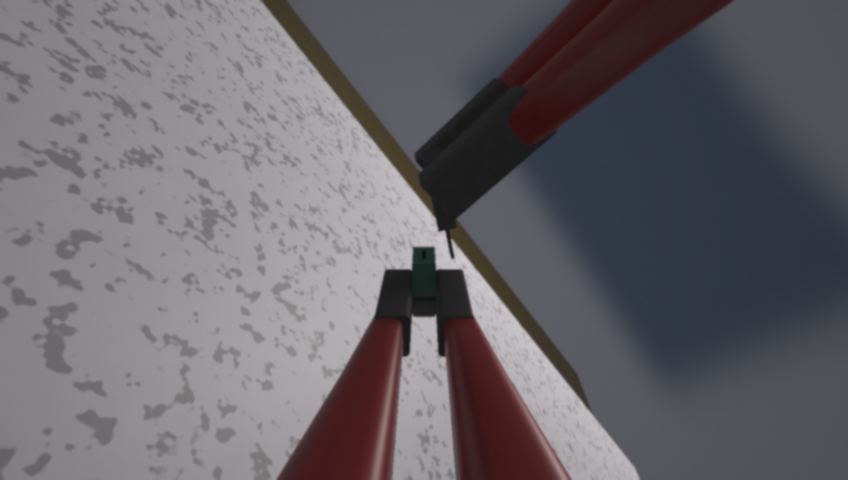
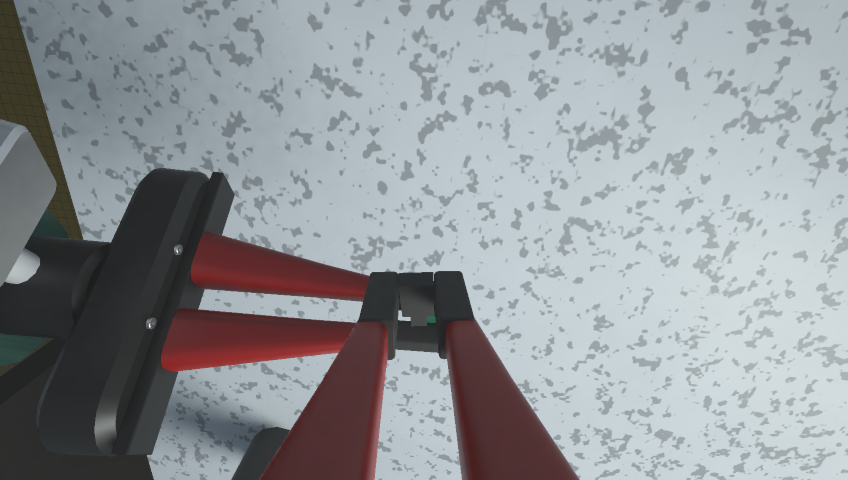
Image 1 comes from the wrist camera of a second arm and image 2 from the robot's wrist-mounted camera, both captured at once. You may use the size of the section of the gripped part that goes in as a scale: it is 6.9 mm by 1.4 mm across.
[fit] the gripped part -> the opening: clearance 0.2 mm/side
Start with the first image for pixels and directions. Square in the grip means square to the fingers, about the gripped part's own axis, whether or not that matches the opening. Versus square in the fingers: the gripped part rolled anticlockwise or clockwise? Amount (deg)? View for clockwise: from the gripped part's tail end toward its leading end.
0 deg
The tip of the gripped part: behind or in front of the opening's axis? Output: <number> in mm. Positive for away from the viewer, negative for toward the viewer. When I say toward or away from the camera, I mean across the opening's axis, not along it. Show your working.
The first image: leading end at (451, 254), opening at (424, 254)
The second image: leading end at (419, 324), opening at (438, 308)
Let g be the gap along the axis, d the offset away from the first image's camera, and s the offset to the right in the first image
s ≈ 9.8 mm
In the first image it looks 0.3 mm out along the axis: 0.88 g + 0.47 d - 0.02 s = 0.3
In the second image it looks -7.4 mm across the axis (right is positive): 1.0 d + 0.06 s = -7.4
Solving: g = 4.8 mm, d = -8.0 mm
Final answer: -8.0
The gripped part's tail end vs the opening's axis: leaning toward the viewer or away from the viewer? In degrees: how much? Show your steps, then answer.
If it were straight, the gripped part would be seen about 62° from end-on
It's seen about 60° from end-on
Its tail end leans 62 - 60 = 2° toward the viewer, so its leading end points away from the viewer
Final answer: 2 deg toward
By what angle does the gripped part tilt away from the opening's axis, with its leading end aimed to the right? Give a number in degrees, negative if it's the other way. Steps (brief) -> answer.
Leading end at (451, 254)
30 mm back along its center line: (435, 171)
If it were straight, that would be at (454, 168)
The difference has a component of 19.3 px to the left
At about 3.25 px/mm, that's 19.3 / 3.25 = 5.9 mm
Its tail end leans asin(5.9 / 30) = 11° that way, so its leading end points to the right
Final answer: 11
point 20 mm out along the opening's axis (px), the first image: (424, 203)
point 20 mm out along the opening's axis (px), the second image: (440, 292)
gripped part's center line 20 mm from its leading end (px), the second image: (417, 300)
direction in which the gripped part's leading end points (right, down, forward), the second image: [0.02, 0.64, 0.77]
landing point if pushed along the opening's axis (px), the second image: (419, 327)
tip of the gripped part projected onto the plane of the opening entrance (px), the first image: (451, 266)
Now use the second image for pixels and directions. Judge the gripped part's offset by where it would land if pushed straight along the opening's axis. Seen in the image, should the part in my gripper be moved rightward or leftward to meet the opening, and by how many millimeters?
Rightward, 8.1 mm
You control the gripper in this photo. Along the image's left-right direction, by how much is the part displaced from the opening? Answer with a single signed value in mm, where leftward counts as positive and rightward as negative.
+8.1 mm
